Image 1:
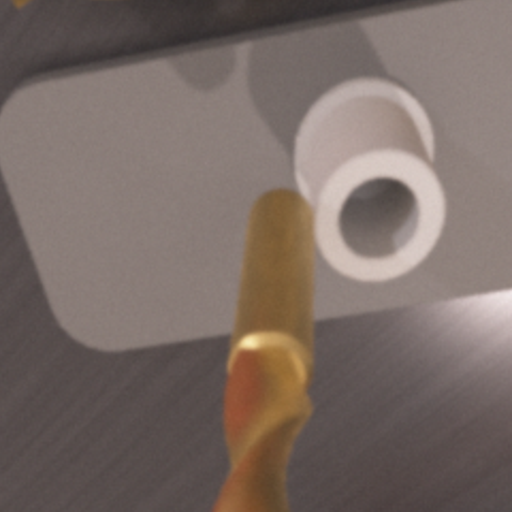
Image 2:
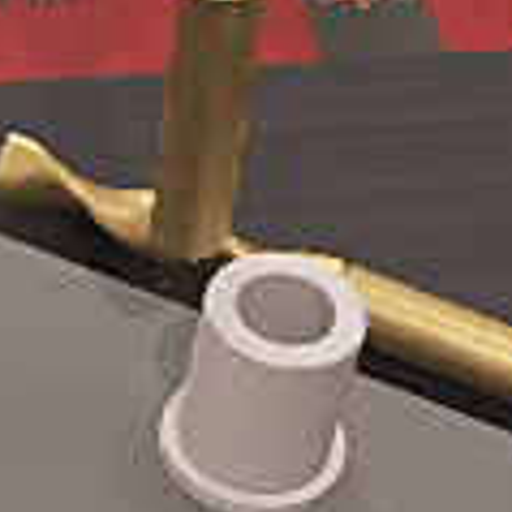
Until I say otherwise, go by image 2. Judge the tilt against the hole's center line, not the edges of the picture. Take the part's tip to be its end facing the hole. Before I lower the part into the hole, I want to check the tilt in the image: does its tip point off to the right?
Yes
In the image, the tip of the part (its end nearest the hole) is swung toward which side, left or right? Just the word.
right
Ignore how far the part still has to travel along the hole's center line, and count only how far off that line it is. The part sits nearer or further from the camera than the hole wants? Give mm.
Further, 6.4 mm.
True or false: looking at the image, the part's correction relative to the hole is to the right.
True
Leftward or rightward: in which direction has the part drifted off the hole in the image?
Leftward
